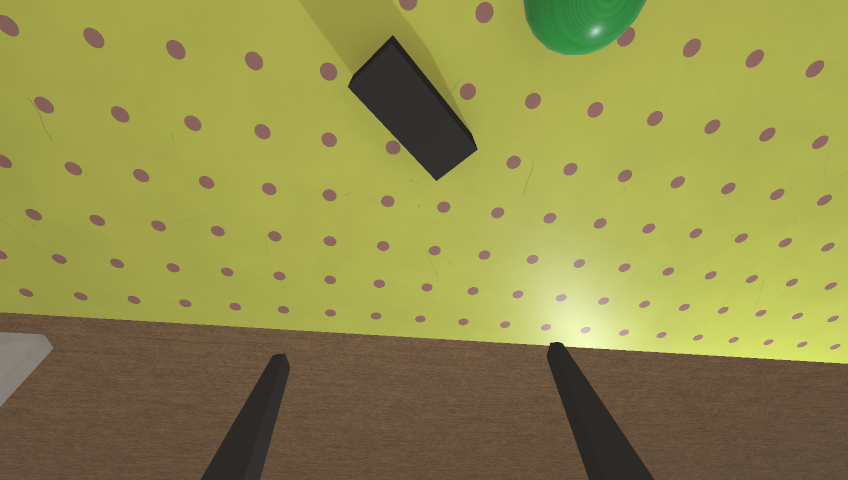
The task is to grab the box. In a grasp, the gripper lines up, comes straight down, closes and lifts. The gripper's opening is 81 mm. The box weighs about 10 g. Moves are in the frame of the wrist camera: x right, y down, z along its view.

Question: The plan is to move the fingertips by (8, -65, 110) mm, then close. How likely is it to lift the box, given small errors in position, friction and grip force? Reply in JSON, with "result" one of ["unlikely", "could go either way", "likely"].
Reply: {"result": "unlikely"}
